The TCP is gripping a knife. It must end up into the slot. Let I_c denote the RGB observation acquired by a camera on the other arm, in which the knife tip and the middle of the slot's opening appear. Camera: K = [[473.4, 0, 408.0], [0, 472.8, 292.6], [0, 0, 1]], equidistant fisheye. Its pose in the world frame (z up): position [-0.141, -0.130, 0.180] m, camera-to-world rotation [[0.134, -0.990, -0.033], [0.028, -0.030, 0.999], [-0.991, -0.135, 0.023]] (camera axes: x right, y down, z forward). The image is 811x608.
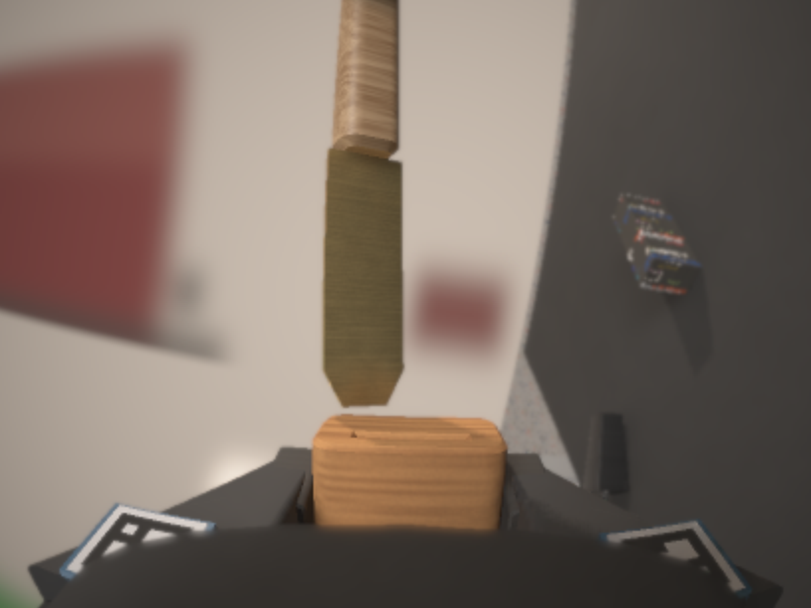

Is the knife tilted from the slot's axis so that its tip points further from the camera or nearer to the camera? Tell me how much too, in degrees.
9.8° nearer
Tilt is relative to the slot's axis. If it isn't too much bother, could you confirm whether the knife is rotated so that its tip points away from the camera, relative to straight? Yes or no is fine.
No
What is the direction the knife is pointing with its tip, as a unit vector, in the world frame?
[-0.97, -0.17, -0.15]
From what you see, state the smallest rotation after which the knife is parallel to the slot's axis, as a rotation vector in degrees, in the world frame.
[1, 2, -10]
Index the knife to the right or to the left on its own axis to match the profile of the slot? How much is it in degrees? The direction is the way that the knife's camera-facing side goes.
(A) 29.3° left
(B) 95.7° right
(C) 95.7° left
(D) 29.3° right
A
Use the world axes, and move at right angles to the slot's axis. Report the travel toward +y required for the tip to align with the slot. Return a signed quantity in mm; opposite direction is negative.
-17.5
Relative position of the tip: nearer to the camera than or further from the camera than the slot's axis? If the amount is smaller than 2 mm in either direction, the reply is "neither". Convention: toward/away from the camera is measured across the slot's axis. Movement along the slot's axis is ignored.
further
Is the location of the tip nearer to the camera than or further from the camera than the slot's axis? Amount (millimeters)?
18.1 mm further
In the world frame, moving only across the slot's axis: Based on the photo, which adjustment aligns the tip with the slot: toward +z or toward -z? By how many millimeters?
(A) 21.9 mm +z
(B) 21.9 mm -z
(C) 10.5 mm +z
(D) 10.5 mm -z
D
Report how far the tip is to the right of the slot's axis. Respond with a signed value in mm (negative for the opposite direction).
-9.3
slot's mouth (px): (411, 436)
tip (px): (364, 406)
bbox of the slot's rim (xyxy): [355, 432, 466, 439]
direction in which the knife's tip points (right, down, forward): [0.01, 0.99, -0.14]
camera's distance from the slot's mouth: 8.7 cm
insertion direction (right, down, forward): [-0.03, 1.00, 0.03]
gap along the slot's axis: 0.5 mm
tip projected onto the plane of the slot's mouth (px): (364, 408)
